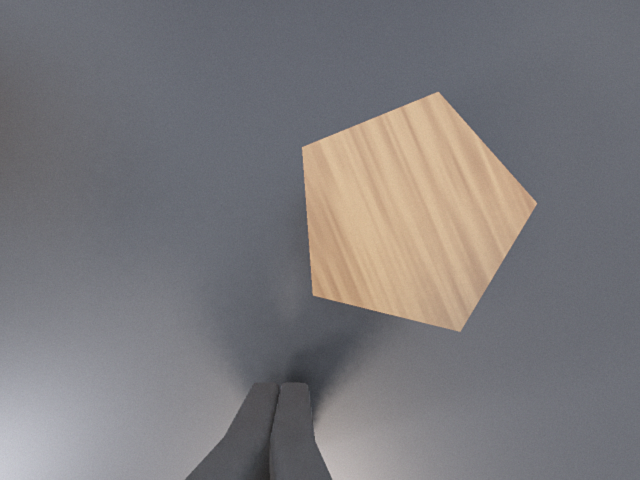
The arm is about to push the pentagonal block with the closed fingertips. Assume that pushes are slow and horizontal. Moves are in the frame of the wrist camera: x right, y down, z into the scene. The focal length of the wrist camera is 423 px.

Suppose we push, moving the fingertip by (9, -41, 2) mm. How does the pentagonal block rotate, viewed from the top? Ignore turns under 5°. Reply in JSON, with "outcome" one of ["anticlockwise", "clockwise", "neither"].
{"outcome": "clockwise"}

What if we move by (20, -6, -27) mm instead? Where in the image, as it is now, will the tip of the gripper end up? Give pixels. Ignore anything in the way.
(383, 459)
